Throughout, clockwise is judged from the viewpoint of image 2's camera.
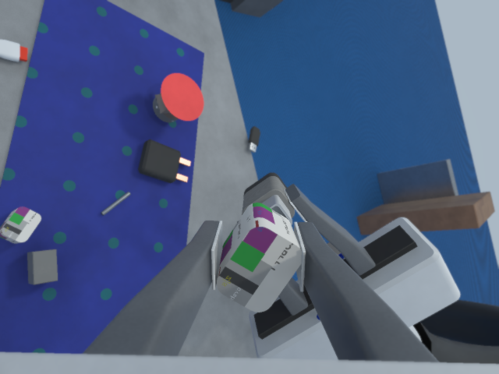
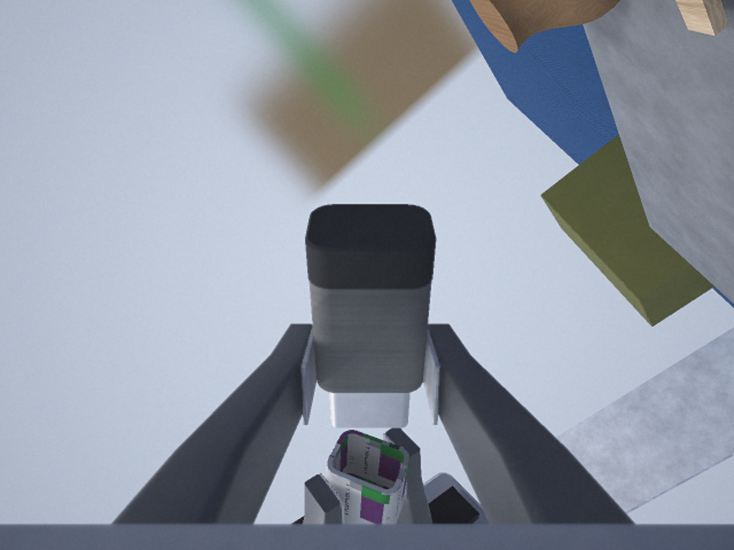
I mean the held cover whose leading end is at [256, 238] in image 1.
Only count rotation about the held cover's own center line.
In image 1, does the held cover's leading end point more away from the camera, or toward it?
Away
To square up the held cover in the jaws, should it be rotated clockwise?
Yes
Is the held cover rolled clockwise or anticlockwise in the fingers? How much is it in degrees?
32° anticlockwise
